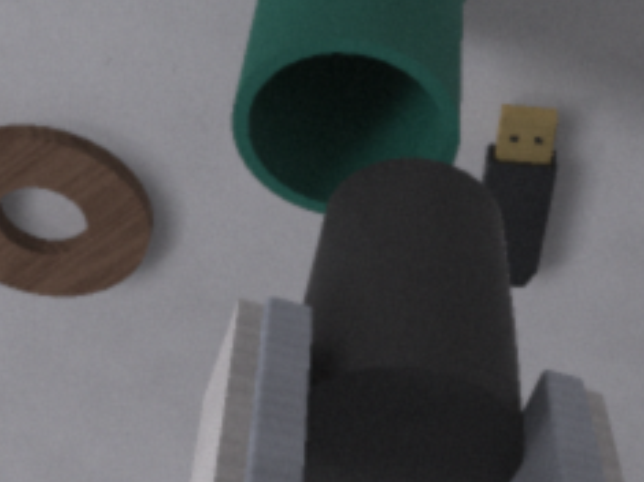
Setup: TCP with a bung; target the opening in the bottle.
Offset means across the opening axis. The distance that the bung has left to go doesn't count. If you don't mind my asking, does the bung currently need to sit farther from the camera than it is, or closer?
closer
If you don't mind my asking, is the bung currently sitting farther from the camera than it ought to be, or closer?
farther
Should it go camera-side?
Yes.
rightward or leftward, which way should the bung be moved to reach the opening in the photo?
leftward
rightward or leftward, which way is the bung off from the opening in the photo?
rightward
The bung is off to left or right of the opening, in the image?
Right
